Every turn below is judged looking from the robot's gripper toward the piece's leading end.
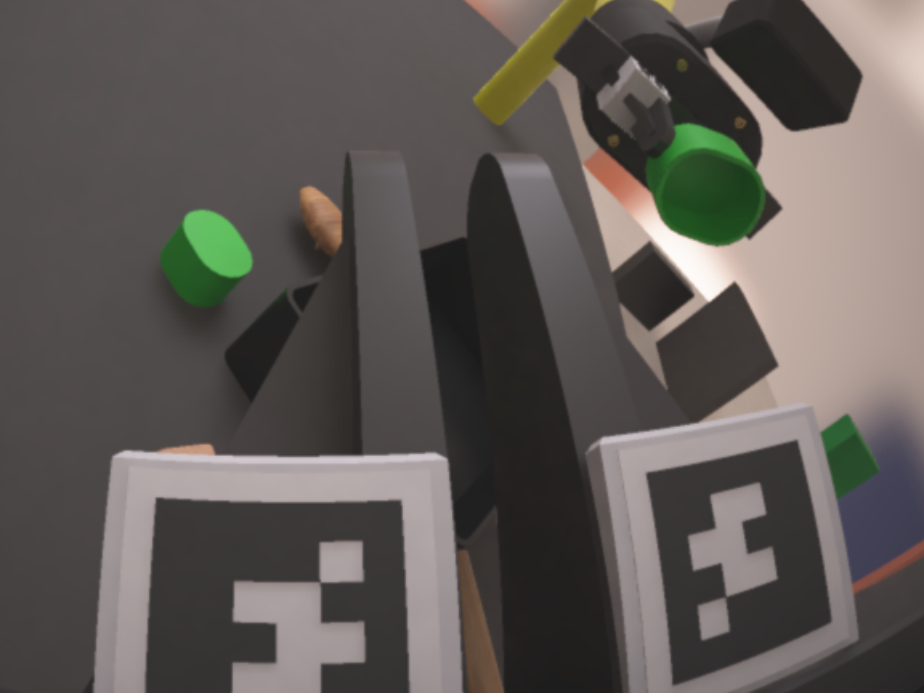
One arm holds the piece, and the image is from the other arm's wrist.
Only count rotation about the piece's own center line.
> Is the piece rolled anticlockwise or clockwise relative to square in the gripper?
clockwise
